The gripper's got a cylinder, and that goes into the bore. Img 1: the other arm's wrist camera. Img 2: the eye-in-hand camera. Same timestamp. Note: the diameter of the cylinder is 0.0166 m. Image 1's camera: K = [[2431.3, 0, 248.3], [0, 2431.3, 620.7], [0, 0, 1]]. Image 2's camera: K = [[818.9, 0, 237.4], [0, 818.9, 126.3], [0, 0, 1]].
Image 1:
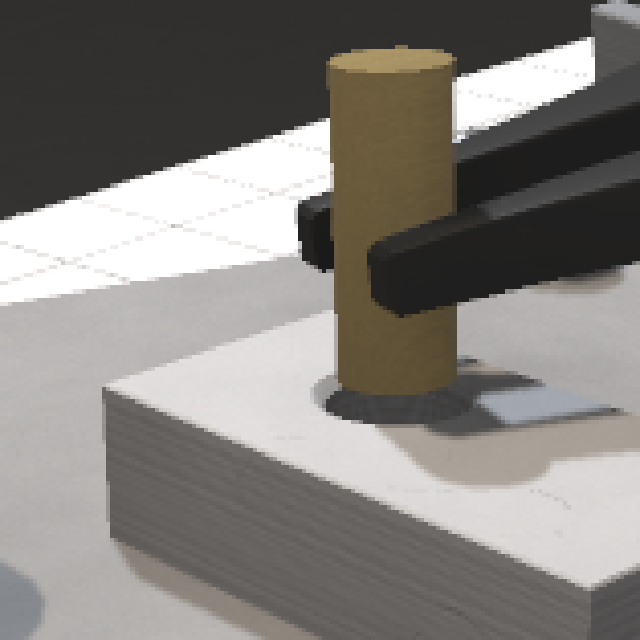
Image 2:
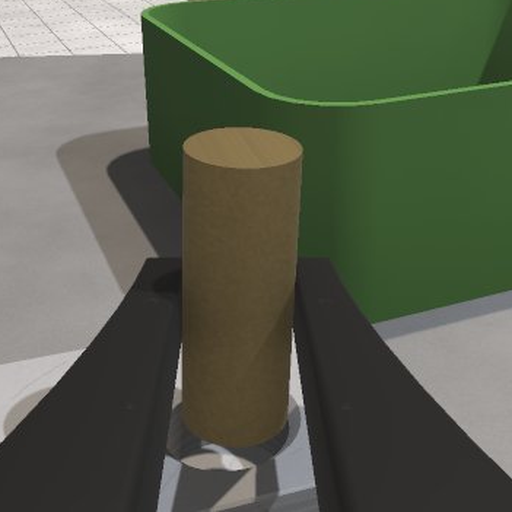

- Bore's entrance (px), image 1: (396, 393)
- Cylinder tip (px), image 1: (396, 376)
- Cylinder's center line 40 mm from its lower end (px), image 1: (391, 89)
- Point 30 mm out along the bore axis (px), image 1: (397, 183)
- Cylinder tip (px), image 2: (234, 410)
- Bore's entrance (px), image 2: (225, 417)
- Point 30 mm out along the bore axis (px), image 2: (218, 245)
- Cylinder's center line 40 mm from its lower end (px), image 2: (242, 172)
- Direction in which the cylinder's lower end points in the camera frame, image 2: [-0.03, 0.95, 0.32]
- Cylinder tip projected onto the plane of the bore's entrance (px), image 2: (234, 420)
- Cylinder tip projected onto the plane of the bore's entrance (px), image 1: (396, 388)
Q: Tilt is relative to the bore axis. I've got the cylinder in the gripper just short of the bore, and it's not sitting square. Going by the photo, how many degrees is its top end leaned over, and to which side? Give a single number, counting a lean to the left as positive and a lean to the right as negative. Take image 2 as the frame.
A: -3°
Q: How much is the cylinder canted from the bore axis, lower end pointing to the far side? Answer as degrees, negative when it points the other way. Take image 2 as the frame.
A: 0
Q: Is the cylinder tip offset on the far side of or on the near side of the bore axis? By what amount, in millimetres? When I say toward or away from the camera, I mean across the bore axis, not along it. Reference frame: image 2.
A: Near side, 1 mm
